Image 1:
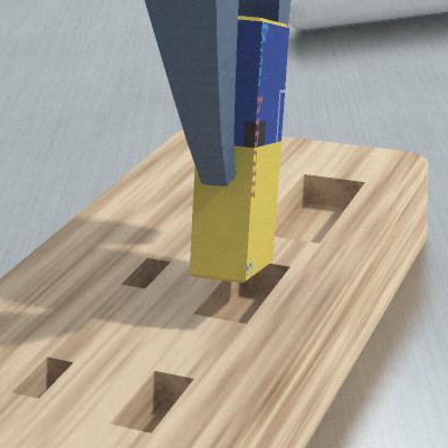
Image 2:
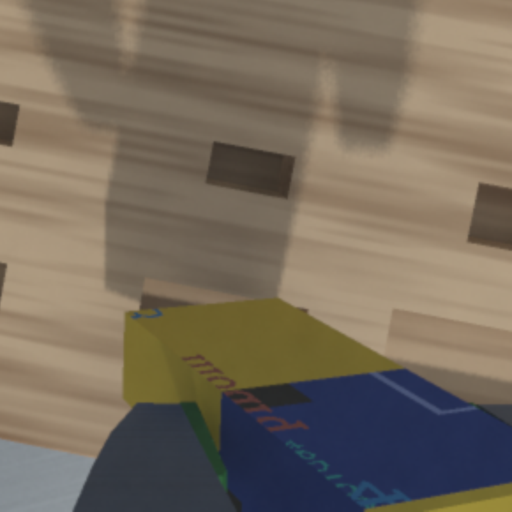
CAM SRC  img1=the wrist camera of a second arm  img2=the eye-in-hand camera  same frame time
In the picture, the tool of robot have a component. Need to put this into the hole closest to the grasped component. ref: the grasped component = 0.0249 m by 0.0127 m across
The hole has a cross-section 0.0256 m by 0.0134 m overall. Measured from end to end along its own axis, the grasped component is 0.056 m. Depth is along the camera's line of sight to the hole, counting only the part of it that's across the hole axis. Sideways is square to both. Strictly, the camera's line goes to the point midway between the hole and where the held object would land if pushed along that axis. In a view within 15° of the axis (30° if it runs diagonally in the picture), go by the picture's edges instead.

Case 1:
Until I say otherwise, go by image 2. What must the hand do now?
Swing the component's tail end 18° left and 12° towards the camera, pivoting on its leading end. Twist it 10° clockwise, as seen from its tail end. Shift the component 3.1 mm right and 2.1 mm away from the camera. Then guide it straight in.
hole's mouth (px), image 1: [243, 289]
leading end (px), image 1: [233, 270]
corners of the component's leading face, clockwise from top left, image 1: [193, 276], [224, 258], [269, 263], [243, 283]
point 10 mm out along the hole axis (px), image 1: [239, 253]
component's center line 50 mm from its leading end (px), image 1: [246, 46]
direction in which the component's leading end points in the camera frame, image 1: [-0.09, 0.97, 0.23]
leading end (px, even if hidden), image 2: [199, 344]
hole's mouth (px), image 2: [218, 335]
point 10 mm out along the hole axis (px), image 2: [227, 355]
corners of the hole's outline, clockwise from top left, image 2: [145, 277], [308, 309], [292, 393], [129, 361]
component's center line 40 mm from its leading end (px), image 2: [372, 475]
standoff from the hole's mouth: 7.6 mm
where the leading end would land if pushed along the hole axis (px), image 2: [194, 330]
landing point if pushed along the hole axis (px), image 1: [236, 297]
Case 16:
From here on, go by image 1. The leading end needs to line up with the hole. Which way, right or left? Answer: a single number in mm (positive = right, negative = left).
1.9
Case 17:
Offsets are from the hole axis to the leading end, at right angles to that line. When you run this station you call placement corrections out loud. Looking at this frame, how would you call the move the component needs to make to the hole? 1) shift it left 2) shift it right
2
